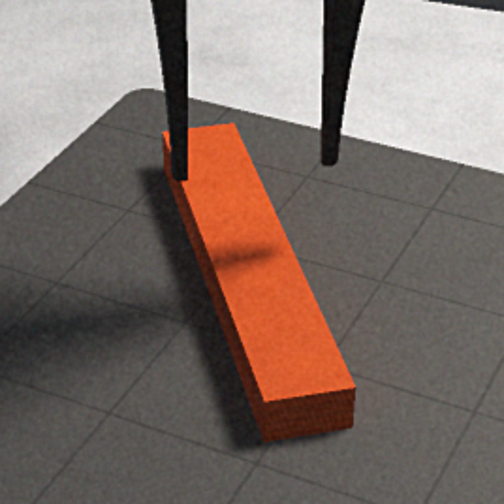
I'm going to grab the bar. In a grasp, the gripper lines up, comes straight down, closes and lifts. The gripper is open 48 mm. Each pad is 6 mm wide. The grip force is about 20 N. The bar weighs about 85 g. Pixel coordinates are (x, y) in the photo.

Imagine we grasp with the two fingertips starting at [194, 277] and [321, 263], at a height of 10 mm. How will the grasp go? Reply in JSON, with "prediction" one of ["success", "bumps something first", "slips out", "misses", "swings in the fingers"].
{"prediction": "success"}
